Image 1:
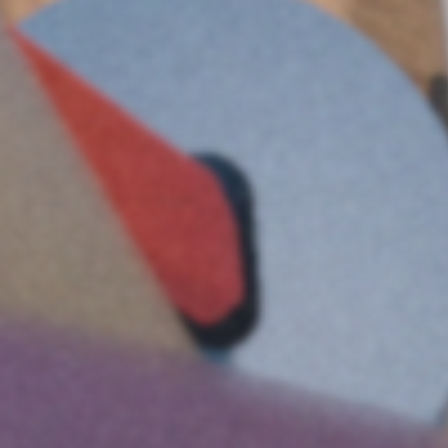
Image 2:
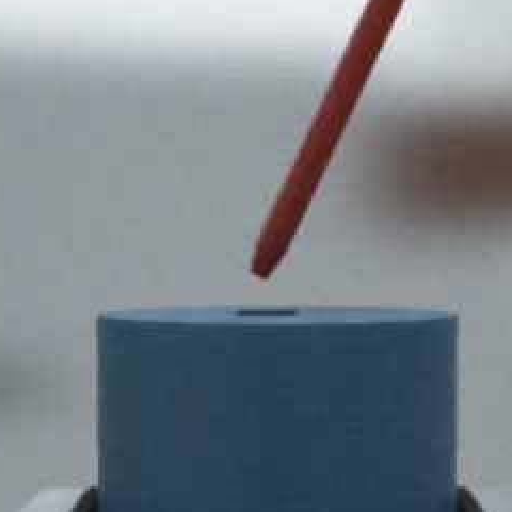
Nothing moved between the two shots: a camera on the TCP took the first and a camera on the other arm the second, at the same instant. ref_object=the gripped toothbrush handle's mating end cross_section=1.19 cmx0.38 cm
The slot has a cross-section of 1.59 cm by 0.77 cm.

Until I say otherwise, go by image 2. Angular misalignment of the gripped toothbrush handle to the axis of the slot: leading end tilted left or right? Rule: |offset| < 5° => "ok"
left
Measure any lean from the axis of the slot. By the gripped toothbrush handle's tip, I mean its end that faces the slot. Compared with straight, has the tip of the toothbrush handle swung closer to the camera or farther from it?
farther
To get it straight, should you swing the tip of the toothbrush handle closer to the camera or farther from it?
closer
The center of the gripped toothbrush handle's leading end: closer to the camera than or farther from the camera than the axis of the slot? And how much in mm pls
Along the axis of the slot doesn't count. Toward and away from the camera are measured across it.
farther, 2 mm
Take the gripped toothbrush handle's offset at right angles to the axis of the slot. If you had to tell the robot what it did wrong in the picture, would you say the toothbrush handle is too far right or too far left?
I'd say it's too far left.
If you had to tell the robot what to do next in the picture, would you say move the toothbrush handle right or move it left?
I'd say move it right.
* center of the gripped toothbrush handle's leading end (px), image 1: x=225, y=259
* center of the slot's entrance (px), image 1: x=209, y=249
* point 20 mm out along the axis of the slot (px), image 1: x=202, y=166
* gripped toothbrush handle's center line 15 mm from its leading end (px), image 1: x=133, y=195
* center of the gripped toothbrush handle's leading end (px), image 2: x=257, y=274
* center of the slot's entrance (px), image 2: x=266, y=312
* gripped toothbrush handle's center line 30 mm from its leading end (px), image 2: x=359, y=57
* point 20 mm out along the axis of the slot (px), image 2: x=266, y=152
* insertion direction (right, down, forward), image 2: [0.00, 1.00, 0.05]
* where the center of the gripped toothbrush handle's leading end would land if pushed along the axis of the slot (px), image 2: x=257, y=311
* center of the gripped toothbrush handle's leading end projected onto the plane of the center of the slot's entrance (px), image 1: x=226, y=277
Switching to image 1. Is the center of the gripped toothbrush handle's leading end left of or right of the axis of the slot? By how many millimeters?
right, 1 mm
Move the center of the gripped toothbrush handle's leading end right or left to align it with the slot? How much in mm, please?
left, 1 mm
